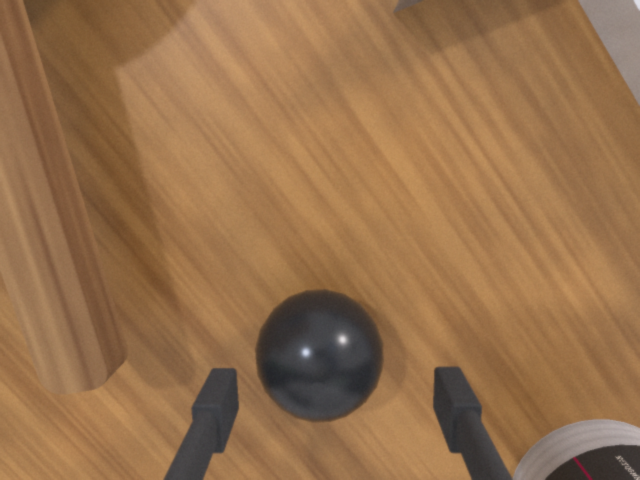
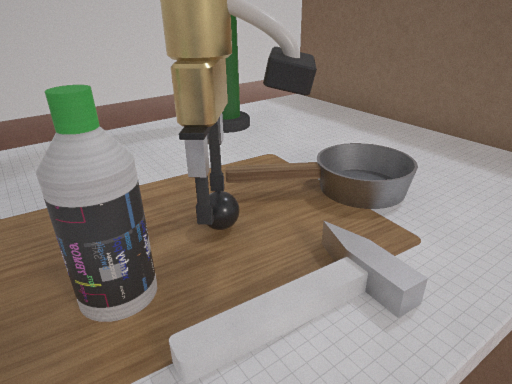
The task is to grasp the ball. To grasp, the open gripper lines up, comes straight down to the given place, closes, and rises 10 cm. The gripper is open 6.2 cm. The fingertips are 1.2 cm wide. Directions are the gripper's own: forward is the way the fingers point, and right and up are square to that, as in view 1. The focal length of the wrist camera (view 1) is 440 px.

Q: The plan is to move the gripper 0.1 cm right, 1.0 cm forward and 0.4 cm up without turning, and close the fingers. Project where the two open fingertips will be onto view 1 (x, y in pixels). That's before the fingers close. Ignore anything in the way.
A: [244, 364] and [428, 362]

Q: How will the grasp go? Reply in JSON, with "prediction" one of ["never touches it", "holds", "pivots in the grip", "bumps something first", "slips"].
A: {"prediction": "holds"}
